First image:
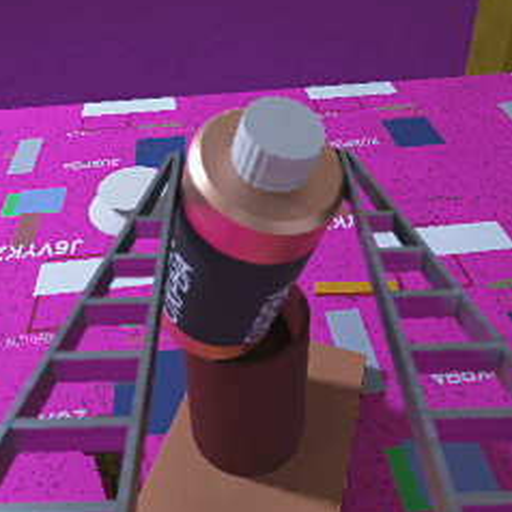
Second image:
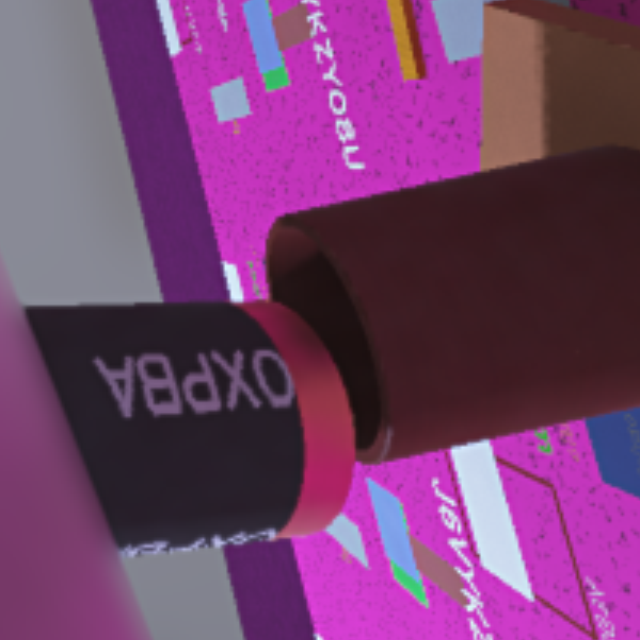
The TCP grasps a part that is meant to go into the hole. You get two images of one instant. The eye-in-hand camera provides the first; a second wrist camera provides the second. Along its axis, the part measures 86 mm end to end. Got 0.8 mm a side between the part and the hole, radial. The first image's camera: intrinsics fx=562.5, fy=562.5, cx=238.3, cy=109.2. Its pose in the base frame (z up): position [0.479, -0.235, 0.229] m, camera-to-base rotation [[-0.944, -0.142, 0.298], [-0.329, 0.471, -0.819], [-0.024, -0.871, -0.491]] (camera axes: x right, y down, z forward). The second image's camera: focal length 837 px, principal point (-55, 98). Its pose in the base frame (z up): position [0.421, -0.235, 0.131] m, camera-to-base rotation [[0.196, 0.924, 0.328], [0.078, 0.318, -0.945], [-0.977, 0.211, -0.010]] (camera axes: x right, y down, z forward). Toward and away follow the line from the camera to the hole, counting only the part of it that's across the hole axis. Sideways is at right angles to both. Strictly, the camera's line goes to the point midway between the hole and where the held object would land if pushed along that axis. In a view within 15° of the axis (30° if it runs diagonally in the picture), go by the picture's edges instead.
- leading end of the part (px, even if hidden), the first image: (213, 301)
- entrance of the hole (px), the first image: (244, 310)
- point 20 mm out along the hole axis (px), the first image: (243, 268)
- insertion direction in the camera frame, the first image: [0.02, 0.87, 0.49]
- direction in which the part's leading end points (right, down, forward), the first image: [-0.22, 0.70, 0.68]
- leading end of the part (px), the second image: (283, 411)
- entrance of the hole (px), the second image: (318, 335)
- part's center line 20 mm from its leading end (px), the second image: (184, 418)
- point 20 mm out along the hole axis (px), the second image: (213, 357)
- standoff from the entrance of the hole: 11.2 mm
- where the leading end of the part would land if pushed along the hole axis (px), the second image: (344, 398)
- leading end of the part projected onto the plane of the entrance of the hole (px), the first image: (215, 324)
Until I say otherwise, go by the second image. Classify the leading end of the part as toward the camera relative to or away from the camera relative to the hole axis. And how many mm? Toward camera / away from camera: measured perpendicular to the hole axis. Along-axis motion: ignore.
1.3 mm toward
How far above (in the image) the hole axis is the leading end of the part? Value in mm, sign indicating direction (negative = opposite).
-11.4
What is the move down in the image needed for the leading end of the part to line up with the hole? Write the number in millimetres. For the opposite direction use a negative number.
-11.4
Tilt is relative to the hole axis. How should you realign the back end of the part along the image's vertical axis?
Tilt it down
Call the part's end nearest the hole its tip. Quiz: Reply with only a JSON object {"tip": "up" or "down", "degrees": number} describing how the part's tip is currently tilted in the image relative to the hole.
{"tip": "down", "degrees": 7.2}
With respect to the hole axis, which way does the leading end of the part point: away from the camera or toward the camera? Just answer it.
away
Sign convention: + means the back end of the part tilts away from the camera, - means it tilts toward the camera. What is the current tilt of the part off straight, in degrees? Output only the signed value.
-19.2
